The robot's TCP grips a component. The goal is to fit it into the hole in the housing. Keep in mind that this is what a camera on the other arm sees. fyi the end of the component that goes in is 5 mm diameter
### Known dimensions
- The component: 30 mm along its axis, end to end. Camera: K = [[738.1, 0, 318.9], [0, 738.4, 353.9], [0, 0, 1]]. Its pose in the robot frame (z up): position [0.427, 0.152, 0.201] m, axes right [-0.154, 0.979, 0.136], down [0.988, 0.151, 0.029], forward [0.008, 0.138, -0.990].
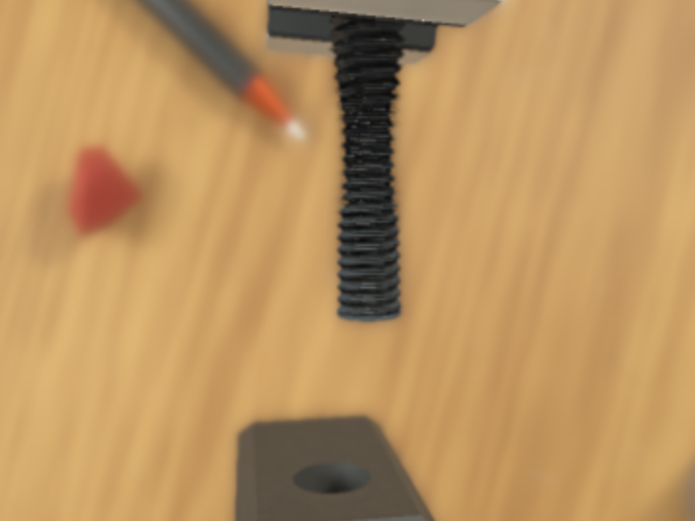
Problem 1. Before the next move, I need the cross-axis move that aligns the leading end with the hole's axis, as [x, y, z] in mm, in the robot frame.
[0.7, -2.9, 0.1]
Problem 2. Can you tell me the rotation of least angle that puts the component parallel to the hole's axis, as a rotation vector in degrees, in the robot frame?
[0, -2, 0]
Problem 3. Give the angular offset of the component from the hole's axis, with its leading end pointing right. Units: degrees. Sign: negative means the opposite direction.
-0.5
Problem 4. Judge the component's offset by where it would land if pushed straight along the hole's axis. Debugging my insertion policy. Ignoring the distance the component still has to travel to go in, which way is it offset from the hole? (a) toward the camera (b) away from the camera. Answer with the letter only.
b
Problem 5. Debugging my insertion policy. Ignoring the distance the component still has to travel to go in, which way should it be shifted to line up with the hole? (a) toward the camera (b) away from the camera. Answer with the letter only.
a
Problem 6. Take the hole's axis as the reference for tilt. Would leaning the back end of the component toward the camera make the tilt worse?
Yes
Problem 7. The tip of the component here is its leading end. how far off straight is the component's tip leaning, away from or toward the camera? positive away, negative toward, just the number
+1.7°
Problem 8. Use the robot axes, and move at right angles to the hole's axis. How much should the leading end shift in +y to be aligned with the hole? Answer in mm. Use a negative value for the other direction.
-3
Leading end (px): (369, 316)
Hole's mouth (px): (331, 477)
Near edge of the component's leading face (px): (370, 323)
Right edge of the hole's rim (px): (371, 476)
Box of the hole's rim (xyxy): [292, 462, 371, 493]
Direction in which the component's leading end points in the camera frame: [0.02, 0.97, 0.26]
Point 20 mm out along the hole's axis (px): (323, 198)
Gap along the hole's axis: 12 mm
